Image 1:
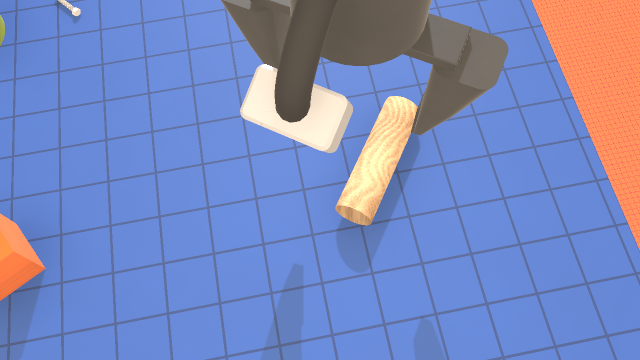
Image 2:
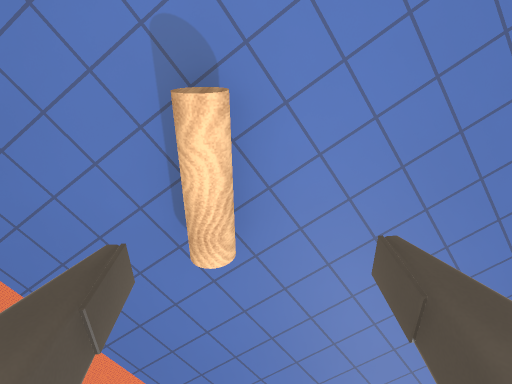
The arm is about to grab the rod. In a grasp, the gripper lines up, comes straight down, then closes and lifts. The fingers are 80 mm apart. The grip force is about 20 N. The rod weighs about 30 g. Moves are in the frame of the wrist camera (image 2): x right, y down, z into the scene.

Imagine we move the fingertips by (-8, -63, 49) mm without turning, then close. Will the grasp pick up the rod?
Yes.
